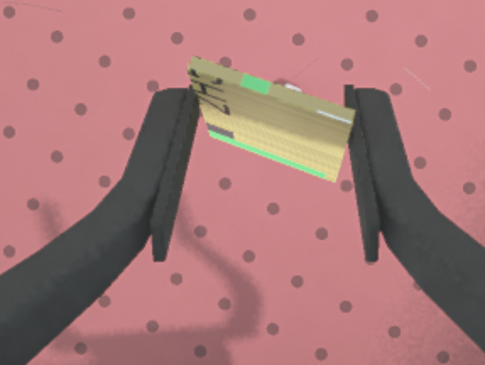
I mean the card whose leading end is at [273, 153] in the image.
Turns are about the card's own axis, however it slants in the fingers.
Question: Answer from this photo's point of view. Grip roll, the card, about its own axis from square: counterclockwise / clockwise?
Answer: Clockwise
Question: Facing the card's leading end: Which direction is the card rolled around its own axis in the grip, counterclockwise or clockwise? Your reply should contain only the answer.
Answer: Counterclockwise
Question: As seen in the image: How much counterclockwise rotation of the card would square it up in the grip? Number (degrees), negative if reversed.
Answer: 18
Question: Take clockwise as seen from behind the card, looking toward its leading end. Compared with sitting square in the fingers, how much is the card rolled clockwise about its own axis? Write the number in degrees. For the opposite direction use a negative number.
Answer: 18
